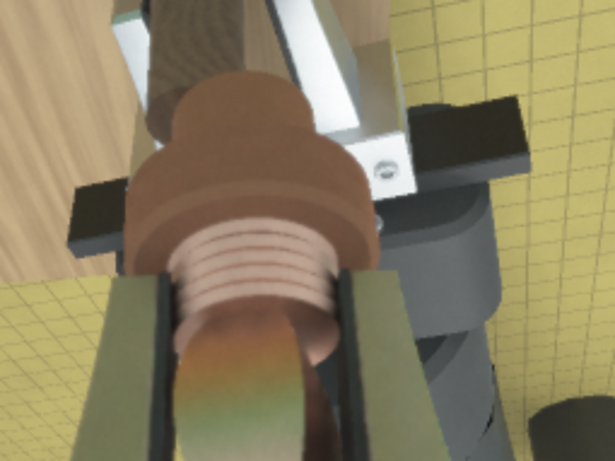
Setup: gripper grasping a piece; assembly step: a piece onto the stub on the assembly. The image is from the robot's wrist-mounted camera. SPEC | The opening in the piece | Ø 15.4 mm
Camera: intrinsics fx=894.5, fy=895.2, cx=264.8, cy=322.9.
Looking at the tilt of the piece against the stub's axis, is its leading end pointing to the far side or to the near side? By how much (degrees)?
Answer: 3.2° to the far side
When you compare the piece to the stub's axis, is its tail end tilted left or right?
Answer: right
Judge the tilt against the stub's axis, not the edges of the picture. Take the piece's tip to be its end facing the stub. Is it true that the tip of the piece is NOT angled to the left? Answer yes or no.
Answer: no
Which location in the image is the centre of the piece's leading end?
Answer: (243, 123)
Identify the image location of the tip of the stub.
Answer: (195, 122)
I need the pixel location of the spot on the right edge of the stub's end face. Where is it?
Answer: (246, 122)
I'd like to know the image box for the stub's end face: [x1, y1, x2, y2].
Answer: [145, 86, 246, 154]
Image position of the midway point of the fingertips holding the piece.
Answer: (255, 301)
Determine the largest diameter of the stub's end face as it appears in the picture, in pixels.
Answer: 101
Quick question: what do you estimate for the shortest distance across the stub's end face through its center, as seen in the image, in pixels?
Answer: 68
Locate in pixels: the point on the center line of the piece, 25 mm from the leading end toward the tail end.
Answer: (252, 263)
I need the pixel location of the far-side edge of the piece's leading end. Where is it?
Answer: (242, 171)
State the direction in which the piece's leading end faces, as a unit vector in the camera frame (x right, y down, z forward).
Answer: [-0.06, -0.85, 0.53]
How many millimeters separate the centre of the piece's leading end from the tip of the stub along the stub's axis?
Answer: 1 mm
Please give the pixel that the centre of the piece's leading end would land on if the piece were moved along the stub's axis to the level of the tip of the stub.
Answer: (243, 119)
